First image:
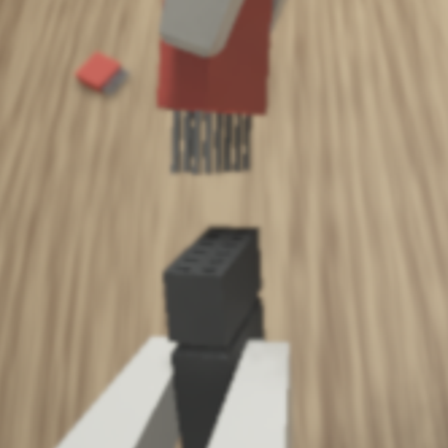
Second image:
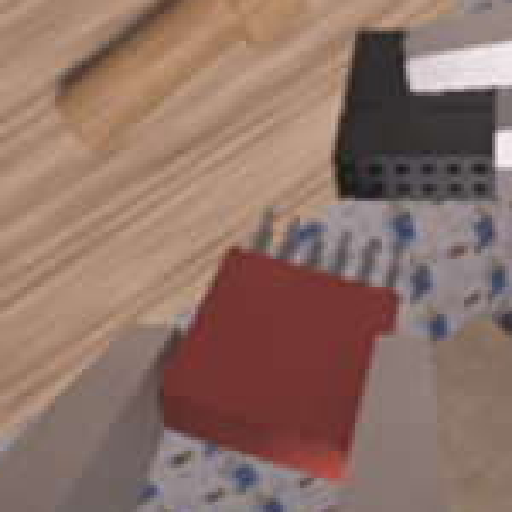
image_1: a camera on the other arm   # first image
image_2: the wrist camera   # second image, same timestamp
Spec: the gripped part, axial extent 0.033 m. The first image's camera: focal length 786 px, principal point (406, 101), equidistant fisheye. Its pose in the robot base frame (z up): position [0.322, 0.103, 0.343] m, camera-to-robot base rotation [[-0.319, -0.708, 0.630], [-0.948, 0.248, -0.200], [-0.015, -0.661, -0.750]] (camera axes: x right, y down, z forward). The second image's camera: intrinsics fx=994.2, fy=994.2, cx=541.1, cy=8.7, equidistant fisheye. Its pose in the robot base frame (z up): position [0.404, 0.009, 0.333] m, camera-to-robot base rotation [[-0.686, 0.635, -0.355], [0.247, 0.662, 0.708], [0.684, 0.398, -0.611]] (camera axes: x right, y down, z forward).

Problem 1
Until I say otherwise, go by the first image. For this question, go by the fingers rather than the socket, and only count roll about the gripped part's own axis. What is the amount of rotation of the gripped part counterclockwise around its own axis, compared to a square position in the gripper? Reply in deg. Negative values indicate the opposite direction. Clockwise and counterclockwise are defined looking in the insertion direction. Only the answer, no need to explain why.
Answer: -10

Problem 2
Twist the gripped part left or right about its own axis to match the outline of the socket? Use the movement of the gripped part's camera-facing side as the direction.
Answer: right

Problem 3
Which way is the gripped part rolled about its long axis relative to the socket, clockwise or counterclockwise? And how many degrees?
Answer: clockwise, 10°

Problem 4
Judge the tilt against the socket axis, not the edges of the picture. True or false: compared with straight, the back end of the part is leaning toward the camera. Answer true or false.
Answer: false

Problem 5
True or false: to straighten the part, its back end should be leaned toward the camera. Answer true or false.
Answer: true

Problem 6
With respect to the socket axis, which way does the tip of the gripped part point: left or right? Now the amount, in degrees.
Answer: left, 4°

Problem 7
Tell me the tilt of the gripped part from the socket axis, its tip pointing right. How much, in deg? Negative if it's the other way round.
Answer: -4

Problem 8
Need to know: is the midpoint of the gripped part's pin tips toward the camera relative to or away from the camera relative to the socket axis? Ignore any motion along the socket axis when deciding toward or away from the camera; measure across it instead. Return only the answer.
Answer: away

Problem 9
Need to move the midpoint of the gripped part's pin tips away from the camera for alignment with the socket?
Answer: no

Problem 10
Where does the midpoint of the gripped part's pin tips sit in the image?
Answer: (213, 172)

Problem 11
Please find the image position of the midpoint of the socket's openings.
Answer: (214, 248)

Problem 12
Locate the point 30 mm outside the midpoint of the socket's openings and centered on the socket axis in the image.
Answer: (207, 32)

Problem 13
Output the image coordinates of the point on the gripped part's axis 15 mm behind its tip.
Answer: (217, 73)

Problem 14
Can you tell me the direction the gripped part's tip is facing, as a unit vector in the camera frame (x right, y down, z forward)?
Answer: [-0.04, 1.00, -0.04]

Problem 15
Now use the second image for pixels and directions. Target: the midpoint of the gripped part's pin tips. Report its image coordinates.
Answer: (334, 238)

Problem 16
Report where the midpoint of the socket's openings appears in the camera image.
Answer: (414, 179)

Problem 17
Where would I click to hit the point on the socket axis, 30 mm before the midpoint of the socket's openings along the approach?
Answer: (399, 358)

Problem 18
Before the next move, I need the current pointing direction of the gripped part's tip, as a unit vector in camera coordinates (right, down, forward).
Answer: [0.14, -0.52, 0.85]

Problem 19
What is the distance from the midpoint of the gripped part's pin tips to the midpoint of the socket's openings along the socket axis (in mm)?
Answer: 8.5 mm

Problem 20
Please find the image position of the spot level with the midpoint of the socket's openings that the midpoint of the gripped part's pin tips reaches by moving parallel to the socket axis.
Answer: (342, 193)

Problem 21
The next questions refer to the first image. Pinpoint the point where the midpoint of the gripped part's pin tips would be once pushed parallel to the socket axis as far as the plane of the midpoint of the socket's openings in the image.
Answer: (216, 226)

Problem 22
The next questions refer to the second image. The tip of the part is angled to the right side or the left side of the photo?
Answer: It is angled to the right side.

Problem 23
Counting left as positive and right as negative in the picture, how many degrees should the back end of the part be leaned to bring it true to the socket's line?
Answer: -10°
